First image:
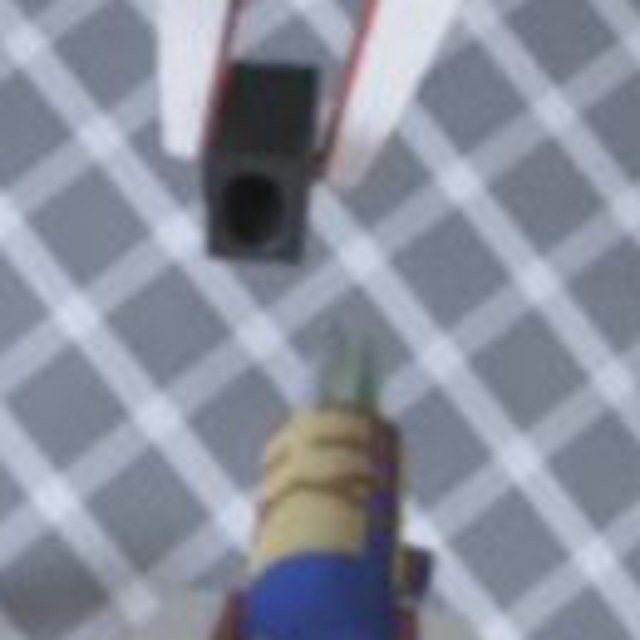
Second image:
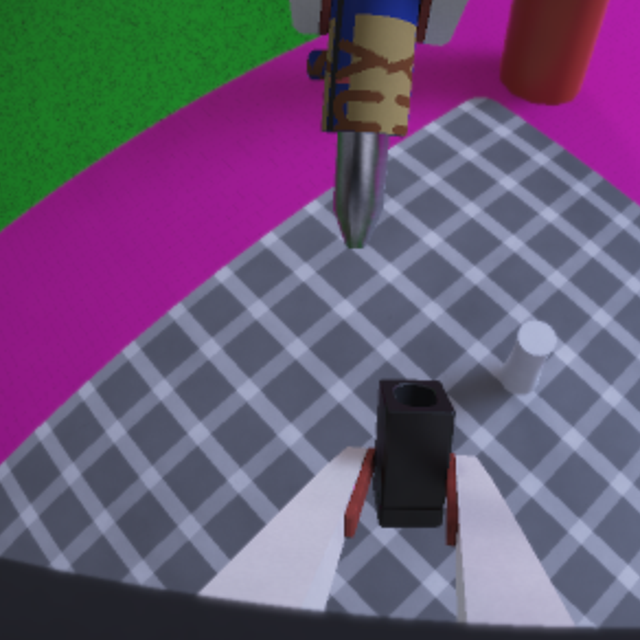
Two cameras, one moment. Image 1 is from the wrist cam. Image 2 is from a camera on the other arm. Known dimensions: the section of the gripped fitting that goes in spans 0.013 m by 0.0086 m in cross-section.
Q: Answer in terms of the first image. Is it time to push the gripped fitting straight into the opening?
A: No. Twist the gripped fitting 19 deg anticlockwise, as seen from its back end. Move the gripped fitting 15 mm to the left and 7 mm away from the viewer. Then push it straight in.
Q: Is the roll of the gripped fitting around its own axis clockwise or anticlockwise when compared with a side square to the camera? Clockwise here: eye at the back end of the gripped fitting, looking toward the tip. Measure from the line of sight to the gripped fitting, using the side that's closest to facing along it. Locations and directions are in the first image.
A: clockwise
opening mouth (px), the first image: [253, 211]
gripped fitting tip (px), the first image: [345, 334]
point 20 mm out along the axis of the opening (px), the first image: [236, 295]
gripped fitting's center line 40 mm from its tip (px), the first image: [324, 578]
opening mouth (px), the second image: [415, 394]
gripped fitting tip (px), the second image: [356, 246]
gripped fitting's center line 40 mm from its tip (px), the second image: [371, 43]
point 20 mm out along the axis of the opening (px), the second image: [423, 306]
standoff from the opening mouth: 33 mm
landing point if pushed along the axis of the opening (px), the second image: [347, 401]
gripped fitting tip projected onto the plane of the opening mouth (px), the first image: [359, 190]
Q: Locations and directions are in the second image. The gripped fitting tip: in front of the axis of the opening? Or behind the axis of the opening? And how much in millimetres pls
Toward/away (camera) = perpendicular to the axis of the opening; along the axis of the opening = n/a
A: in front, 7 mm
